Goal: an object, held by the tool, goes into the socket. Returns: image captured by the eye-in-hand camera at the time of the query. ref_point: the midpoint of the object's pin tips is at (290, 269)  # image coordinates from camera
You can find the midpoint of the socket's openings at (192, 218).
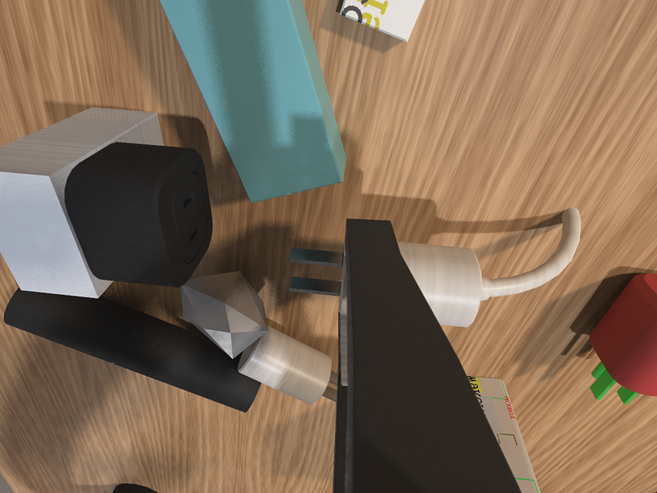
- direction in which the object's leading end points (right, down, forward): [-0.99, -0.10, 0.05]
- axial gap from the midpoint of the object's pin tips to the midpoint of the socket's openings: 32.3 mm
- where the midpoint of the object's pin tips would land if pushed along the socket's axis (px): (198, 260)
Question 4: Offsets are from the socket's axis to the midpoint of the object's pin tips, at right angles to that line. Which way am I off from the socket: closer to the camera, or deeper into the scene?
Deeper into the scene.
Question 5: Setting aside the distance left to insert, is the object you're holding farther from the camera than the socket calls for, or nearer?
Farther
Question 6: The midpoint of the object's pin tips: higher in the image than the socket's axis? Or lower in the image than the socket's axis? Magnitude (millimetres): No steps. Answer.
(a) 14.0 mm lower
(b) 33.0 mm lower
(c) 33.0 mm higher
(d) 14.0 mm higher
a
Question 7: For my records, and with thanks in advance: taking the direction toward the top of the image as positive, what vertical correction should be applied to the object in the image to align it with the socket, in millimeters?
+14.0 mm
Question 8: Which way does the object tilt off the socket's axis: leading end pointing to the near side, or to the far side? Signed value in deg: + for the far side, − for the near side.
0
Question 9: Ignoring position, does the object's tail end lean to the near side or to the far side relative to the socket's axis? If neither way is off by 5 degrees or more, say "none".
none
